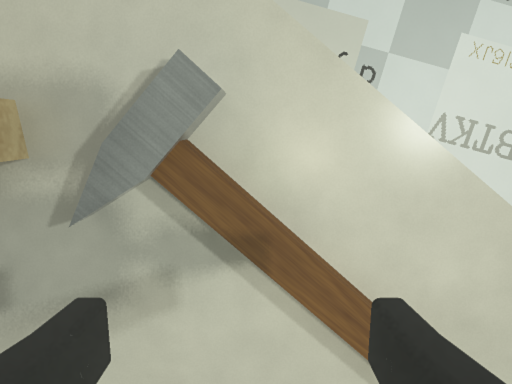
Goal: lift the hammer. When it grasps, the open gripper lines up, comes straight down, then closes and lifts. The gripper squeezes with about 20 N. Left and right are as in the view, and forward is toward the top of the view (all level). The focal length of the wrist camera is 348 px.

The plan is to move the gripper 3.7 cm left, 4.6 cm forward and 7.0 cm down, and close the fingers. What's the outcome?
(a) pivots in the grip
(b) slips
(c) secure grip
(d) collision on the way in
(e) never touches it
c

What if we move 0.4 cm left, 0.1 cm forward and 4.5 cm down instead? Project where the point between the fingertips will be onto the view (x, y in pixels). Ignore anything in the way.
(235, 265)

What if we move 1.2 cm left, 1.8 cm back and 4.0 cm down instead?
(214, 316)

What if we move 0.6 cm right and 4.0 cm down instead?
(258, 272)

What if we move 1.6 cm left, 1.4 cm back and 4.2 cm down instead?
(205, 302)
